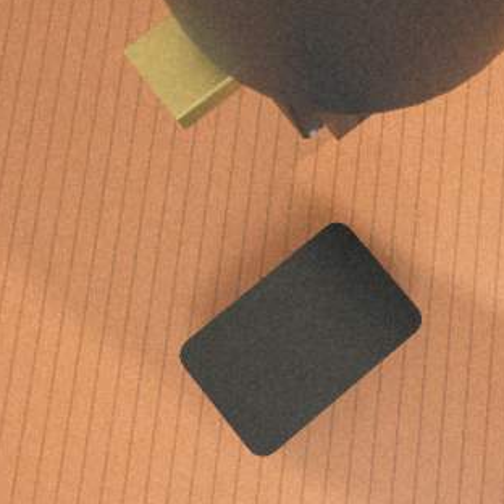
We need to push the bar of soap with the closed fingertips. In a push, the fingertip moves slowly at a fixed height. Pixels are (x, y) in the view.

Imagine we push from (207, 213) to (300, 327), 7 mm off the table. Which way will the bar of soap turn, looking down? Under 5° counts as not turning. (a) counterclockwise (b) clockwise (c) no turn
c
